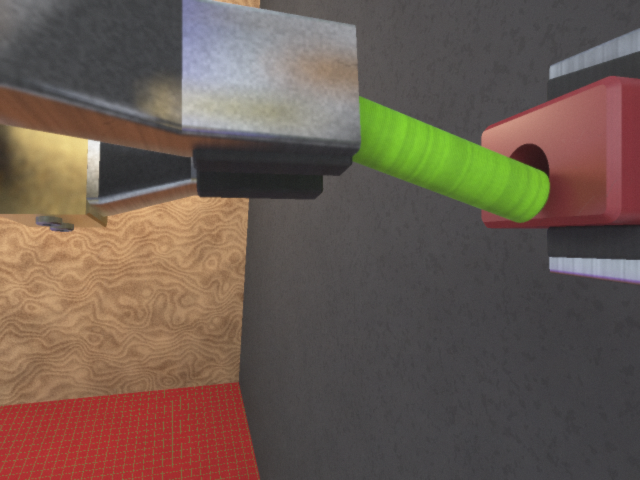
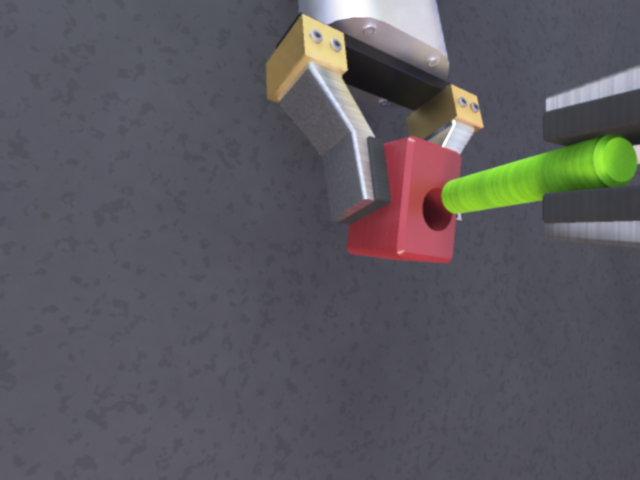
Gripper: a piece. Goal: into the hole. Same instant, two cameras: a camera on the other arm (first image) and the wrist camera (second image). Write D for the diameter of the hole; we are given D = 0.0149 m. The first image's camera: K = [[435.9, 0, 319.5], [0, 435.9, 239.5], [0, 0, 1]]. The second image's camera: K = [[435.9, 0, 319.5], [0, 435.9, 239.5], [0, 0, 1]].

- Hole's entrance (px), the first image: (524, 177)
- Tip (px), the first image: (532, 198)
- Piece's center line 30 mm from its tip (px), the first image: (406, 149)
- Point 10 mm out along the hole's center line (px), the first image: (485, 175)
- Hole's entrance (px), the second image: (437, 209)
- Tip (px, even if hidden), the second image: (454, 197)
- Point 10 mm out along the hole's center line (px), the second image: (461, 207)
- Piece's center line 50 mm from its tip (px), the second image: (577, 169)
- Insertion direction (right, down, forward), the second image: [-0.54, -0.01, 0.84]
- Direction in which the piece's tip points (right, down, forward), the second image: [-0.27, 0.03, 0.96]
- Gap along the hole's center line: 2 mm
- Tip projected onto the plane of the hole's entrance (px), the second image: (449, 197)
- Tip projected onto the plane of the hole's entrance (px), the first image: (540, 198)
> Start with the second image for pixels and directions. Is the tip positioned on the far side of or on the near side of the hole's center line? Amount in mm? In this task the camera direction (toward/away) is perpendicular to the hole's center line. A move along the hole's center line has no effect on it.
Far side, 6 mm
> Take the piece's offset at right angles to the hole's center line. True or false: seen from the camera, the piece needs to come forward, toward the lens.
True
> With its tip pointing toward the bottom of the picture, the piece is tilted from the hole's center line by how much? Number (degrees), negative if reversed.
4
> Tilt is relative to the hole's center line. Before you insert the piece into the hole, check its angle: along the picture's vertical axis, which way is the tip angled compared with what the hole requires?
Down
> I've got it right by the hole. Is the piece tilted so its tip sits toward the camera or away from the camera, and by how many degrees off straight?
Tip away from the camera, 17°
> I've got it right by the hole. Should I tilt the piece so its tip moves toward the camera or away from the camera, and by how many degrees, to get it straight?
Tip toward the camera, 17°
